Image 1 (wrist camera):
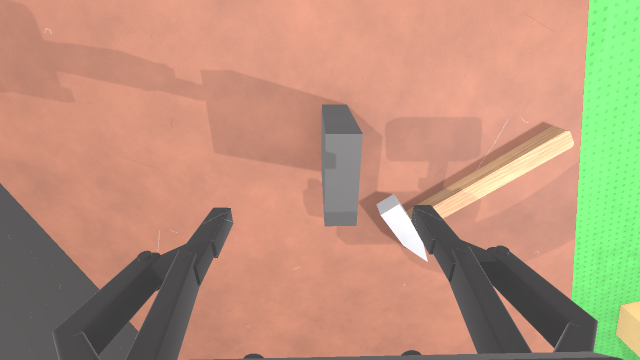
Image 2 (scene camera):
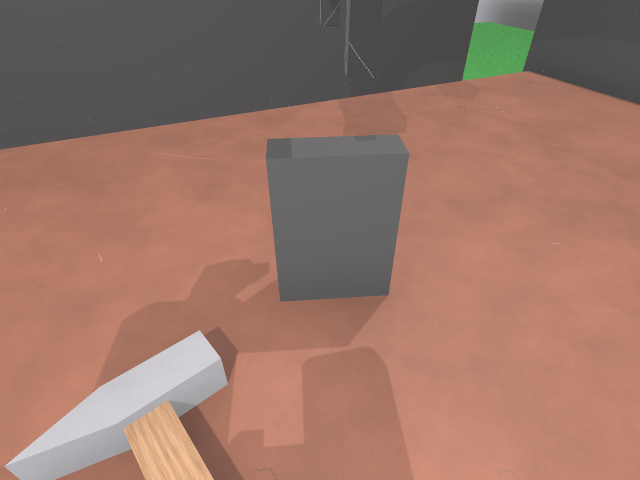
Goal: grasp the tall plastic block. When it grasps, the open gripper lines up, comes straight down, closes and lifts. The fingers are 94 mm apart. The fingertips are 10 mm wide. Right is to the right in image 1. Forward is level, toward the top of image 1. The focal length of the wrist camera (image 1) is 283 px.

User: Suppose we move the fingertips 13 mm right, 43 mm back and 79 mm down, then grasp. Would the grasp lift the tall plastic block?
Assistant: No.

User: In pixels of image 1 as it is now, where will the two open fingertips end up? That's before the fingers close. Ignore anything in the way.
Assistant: (279, 207) and (391, 206)

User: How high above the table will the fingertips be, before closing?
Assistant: 60 mm

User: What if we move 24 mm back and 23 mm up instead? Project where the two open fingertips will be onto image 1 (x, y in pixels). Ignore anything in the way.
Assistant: (226, 283) and (419, 279)

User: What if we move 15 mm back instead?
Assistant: (236, 238) and (408, 236)

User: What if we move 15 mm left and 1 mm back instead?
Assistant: (204, 216) and (384, 214)

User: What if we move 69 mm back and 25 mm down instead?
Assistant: (254, 279) and (387, 277)

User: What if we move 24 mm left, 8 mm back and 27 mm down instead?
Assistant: (207, 203) and (359, 201)

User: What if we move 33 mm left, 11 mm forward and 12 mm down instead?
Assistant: (174, 187) and (347, 185)

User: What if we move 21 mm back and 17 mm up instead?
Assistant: (229, 270) and (416, 267)

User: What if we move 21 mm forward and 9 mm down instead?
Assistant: (231, 171) and (412, 169)
